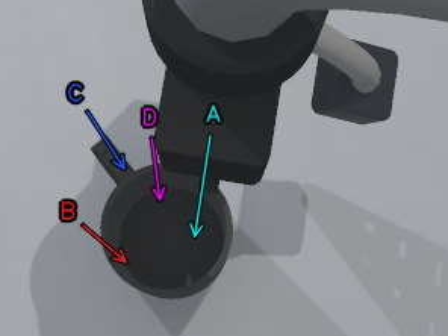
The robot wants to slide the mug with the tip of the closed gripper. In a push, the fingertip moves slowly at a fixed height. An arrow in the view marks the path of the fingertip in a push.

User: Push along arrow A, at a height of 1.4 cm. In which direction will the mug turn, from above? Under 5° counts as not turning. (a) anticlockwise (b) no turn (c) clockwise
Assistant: c
